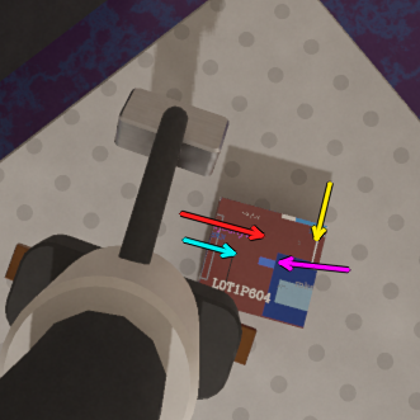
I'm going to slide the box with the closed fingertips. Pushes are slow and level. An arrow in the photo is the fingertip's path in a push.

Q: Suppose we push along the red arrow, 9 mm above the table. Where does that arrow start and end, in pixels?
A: From (181, 213) to (261, 235)

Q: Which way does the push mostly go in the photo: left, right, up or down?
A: right

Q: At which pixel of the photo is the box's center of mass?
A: (260, 260)

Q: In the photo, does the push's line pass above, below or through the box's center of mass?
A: Above it

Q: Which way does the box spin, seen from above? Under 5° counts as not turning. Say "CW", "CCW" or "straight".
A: CW
